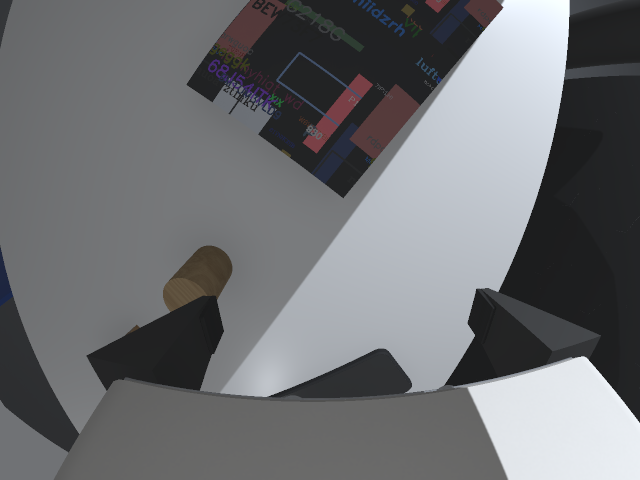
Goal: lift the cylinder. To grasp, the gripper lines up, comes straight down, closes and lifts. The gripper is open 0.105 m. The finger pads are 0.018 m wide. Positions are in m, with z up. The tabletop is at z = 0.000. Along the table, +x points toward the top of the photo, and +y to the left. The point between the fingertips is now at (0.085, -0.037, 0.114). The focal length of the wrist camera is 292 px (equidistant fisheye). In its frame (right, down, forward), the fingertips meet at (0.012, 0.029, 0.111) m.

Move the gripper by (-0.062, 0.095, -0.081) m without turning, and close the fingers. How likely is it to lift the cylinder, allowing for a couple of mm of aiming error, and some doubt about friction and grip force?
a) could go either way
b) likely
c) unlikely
c
